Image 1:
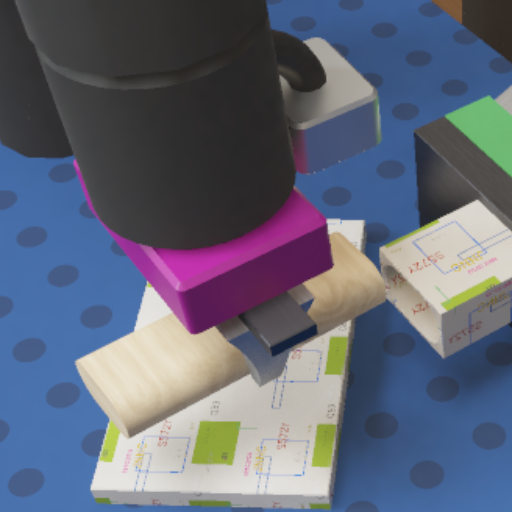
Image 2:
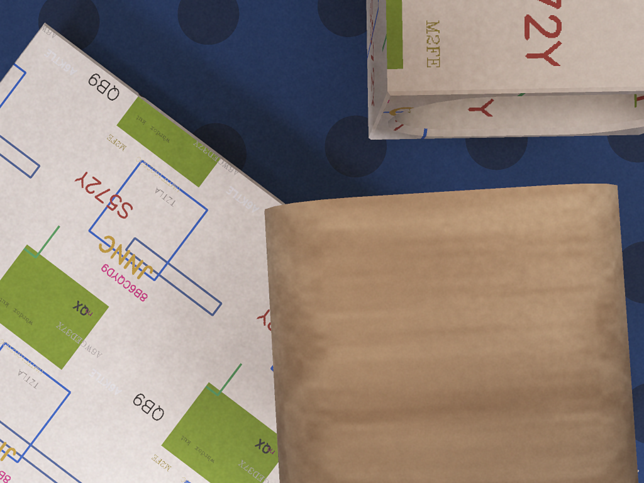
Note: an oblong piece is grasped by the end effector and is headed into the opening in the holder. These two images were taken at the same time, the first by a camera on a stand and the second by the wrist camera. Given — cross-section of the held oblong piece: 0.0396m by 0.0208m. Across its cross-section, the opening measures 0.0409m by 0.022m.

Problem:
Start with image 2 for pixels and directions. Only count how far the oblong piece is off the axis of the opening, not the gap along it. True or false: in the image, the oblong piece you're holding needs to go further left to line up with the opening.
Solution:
False
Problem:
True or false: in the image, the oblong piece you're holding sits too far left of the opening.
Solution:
True
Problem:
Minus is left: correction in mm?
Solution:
13 mm
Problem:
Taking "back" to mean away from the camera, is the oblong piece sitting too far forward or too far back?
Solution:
too far forward
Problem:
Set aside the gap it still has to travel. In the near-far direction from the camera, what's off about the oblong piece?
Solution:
It's too near the camera.
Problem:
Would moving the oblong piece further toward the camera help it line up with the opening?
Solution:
No
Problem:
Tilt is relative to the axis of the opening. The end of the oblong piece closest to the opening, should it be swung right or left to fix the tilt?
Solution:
It should be swung right.
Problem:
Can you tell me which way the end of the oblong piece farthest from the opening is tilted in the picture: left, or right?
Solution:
Right
